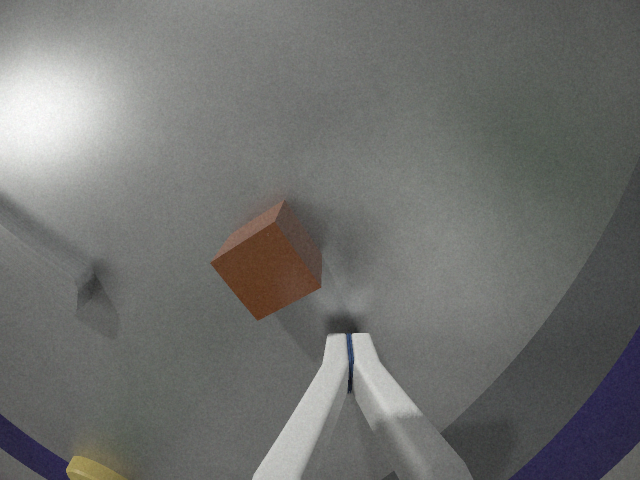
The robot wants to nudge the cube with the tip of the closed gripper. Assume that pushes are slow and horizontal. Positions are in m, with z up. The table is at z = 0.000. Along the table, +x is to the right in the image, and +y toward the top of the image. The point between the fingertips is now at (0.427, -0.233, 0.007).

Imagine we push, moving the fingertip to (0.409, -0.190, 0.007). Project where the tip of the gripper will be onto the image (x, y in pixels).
(301, 258)

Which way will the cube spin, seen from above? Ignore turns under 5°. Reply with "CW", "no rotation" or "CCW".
CCW
